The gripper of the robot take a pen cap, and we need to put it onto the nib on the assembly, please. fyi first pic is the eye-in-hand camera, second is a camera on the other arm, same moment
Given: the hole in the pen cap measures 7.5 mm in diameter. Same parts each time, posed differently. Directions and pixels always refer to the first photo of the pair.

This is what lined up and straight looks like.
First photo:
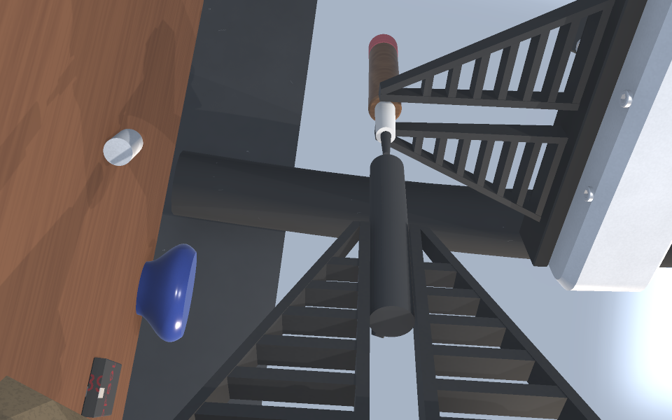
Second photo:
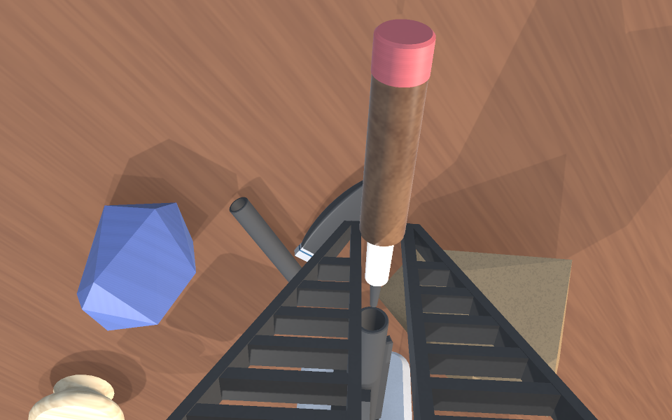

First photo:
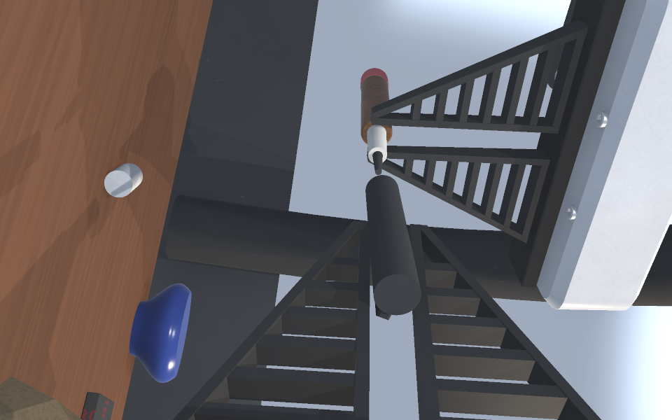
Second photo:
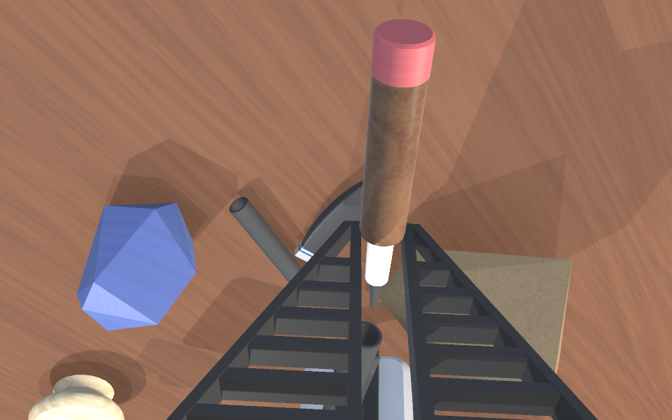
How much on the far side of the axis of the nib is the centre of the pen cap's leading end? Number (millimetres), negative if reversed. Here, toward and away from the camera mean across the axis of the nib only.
-1
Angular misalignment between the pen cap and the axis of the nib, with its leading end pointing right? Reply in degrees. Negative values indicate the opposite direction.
-2
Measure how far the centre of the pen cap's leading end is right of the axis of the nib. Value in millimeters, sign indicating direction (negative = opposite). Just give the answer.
+1
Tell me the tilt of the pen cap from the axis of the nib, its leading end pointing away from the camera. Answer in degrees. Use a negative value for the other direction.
+9
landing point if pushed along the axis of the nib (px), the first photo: (380, 169)
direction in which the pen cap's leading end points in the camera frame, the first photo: [0.02, -0.41, 0.91]
